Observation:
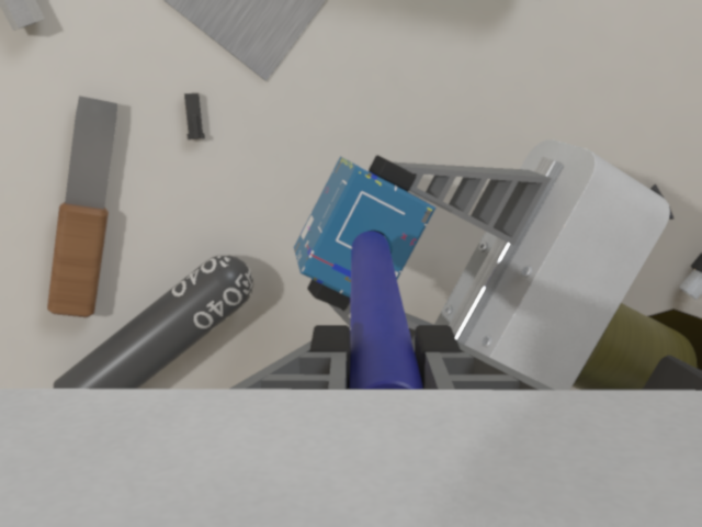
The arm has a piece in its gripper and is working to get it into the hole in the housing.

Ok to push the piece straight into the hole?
No. Swing the piece's tail end 7.5° right, pivoting on its tip. Move the piece 5 mm right and 5 mm down in the image. Then slide it straight in.
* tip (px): [370, 249]
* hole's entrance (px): [372, 249]
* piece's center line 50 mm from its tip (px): [374, 286]
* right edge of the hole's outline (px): [392, 249]
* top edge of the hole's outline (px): [372, 230]
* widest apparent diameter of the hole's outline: 39 px
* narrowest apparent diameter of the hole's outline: 38 px

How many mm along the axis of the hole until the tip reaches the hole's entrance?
Can't tell exactly when looking along the axis: about 13 to 42 mm. A look from the side would help.
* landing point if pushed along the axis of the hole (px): [360, 237]
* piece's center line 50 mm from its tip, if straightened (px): [397, 284]
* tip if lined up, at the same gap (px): [383, 262]
